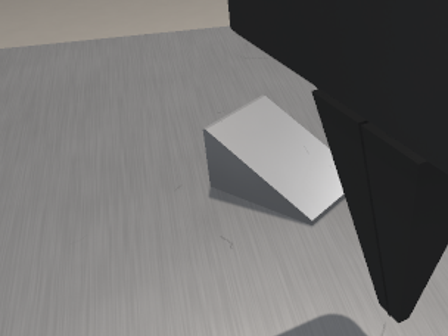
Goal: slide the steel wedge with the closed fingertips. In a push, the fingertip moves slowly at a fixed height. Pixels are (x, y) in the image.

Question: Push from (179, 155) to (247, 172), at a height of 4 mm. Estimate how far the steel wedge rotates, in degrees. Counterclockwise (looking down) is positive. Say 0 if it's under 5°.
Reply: 17
